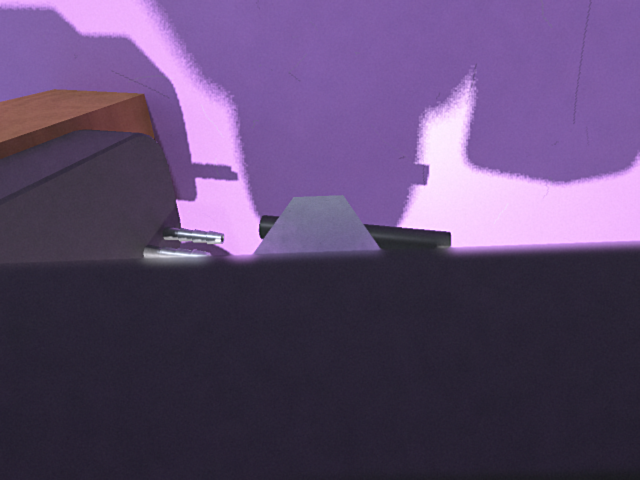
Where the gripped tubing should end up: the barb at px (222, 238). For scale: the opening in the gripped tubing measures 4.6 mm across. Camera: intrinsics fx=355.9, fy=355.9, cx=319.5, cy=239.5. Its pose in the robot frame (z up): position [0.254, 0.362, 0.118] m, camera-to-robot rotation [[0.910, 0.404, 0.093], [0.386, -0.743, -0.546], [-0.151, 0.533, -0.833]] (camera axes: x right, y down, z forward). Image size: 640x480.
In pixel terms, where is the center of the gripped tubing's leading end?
(262, 227)
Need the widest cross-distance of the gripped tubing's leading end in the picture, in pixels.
25 px
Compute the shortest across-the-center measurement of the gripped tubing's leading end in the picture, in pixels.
7 px
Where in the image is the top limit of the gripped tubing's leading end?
(263, 214)
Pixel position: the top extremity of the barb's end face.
(223, 233)
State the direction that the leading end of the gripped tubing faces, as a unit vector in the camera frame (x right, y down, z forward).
[-0.99, -0.10, 0.12]
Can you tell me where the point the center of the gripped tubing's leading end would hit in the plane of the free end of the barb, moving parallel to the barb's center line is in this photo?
(219, 223)
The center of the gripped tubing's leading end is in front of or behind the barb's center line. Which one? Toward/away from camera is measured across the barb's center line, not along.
in front
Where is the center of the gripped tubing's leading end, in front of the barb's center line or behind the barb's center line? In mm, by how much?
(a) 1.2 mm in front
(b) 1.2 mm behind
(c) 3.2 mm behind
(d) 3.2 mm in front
d
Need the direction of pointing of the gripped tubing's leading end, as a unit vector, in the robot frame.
[-0.93, -0.38, 0.00]
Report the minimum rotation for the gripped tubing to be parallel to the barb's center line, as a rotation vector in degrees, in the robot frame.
[0, 0, 0]
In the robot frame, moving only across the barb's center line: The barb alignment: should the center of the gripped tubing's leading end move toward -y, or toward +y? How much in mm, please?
-y, 5.1 mm
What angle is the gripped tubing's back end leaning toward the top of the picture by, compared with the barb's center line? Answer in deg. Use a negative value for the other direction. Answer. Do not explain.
0
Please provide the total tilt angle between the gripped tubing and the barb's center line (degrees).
0 degrees
